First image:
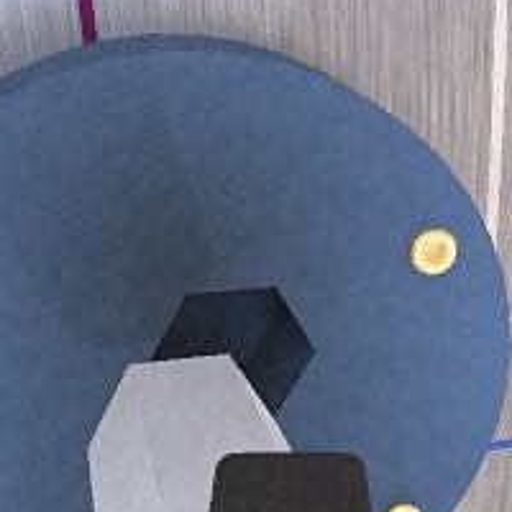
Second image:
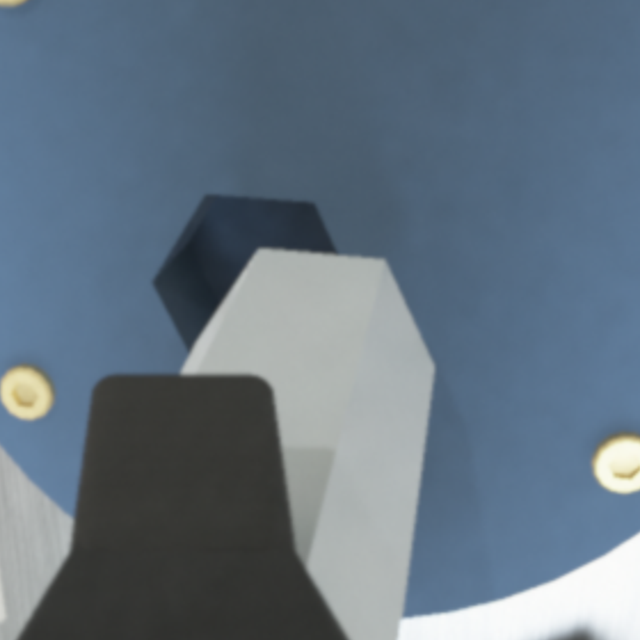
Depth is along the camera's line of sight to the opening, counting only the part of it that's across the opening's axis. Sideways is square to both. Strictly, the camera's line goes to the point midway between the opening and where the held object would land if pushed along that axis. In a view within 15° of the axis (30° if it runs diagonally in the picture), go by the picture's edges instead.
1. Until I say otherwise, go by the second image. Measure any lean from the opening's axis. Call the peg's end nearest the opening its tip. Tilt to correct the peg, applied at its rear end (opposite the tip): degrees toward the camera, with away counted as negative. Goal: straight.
5.9°
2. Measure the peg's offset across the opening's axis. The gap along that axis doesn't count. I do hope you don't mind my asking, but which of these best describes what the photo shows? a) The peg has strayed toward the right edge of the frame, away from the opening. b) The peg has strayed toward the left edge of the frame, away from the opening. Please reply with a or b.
a
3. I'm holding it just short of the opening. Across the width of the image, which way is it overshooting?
To the right.
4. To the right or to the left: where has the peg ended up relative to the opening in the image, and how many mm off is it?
To the right, 8 mm
